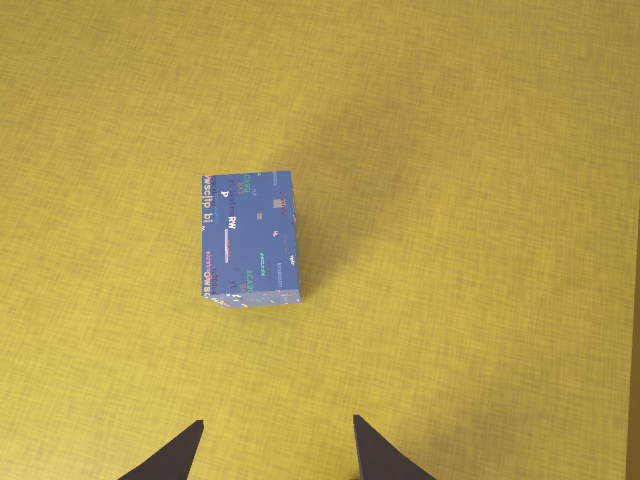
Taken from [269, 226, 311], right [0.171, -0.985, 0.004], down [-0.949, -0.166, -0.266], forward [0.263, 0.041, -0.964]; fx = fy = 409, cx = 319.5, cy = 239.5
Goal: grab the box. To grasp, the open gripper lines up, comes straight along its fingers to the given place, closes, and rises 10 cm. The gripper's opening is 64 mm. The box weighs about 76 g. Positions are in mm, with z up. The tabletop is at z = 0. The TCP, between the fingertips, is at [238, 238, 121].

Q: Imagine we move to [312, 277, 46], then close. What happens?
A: It's held firmly, and lifts cleanly.
